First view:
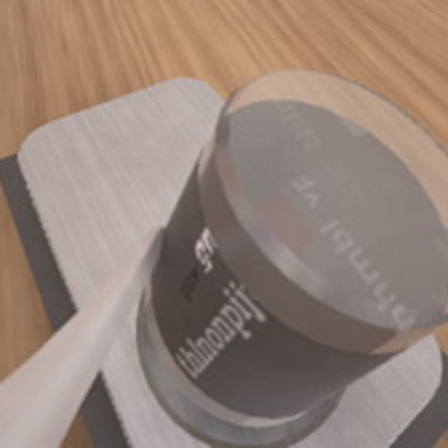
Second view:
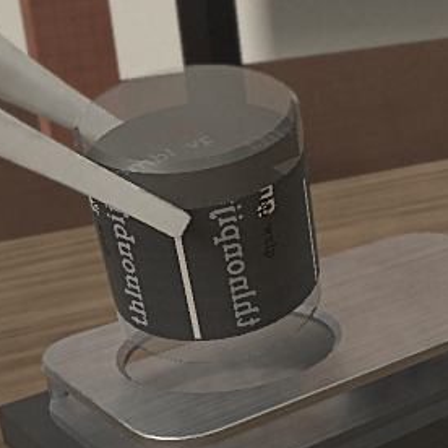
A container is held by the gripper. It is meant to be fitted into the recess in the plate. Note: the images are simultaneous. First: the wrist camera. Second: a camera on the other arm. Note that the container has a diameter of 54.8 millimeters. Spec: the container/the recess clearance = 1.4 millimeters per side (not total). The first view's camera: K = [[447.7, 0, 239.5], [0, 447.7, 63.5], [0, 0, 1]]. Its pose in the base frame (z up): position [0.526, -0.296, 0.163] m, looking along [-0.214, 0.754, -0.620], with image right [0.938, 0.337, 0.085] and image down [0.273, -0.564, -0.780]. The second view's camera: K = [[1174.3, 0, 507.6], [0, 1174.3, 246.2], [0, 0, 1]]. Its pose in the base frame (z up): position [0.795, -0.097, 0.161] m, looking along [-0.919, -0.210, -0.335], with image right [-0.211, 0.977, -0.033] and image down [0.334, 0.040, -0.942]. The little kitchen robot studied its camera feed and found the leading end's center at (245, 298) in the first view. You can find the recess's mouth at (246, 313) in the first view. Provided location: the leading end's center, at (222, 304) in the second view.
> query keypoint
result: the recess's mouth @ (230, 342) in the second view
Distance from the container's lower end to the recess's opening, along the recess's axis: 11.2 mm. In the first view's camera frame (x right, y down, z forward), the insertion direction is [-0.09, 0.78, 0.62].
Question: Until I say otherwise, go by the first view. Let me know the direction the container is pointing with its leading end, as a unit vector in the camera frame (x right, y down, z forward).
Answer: [-0.34, 0.73, 0.59]

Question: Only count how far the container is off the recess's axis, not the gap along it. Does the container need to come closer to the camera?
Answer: No.

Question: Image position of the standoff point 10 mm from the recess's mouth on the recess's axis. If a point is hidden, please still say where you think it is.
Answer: (250, 296)

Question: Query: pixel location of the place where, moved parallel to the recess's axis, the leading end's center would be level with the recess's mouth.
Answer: (242, 316)

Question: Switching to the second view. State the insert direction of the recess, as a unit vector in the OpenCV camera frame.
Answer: [0.03, 0.94, 0.33]

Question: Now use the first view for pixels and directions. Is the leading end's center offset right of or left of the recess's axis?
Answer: left

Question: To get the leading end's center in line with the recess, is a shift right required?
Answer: yes

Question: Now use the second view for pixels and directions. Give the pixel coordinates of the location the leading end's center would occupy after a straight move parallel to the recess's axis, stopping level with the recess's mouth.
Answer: (227, 341)

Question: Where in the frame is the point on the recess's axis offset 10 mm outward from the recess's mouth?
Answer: (226, 309)

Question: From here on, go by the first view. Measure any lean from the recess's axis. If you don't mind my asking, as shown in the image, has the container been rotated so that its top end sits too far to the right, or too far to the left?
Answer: Its top end sits 15° too far to the right.

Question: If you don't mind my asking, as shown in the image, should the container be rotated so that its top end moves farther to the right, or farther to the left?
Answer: Its top end should move 15° farther to the left.

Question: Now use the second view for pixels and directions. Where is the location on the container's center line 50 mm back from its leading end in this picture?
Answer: (193, 145)
